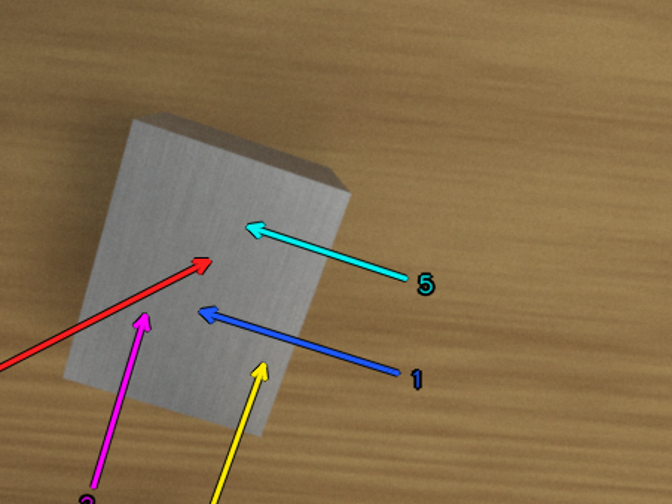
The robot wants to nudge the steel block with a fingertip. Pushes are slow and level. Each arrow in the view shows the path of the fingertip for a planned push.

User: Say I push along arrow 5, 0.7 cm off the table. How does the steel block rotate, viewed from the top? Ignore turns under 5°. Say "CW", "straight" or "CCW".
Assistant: CCW
